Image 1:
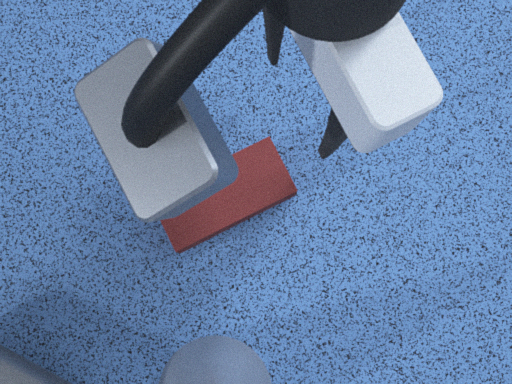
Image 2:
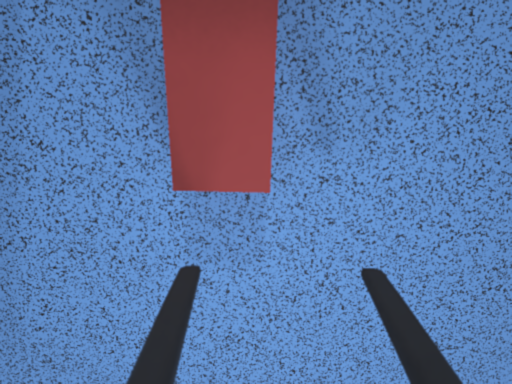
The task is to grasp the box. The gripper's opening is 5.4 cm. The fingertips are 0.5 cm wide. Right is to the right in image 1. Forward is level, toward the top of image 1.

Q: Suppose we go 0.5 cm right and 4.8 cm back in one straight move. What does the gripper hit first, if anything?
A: Nothing
